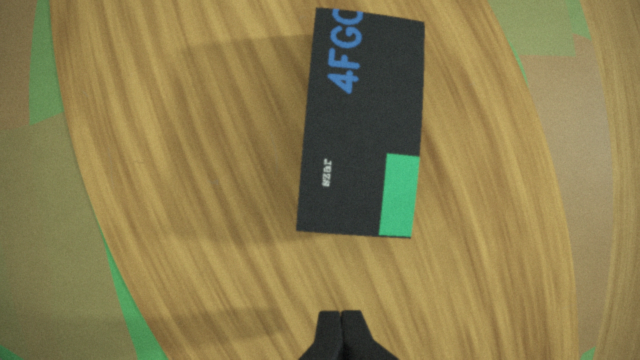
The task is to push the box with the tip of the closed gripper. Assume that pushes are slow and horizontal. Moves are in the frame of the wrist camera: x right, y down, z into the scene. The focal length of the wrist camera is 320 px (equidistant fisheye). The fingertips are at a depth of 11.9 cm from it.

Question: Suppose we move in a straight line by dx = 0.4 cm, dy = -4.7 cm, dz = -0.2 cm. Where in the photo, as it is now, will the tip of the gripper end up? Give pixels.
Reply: (353, 207)

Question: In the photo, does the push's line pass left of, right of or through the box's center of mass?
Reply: Through it

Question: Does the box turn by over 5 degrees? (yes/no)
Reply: no
